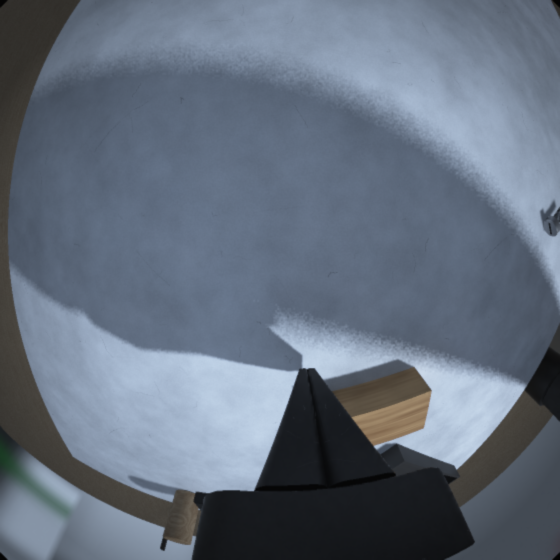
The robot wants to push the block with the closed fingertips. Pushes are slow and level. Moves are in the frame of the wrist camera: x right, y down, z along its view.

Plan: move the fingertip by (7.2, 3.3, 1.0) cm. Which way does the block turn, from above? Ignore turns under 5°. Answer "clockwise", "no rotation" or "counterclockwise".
clockwise
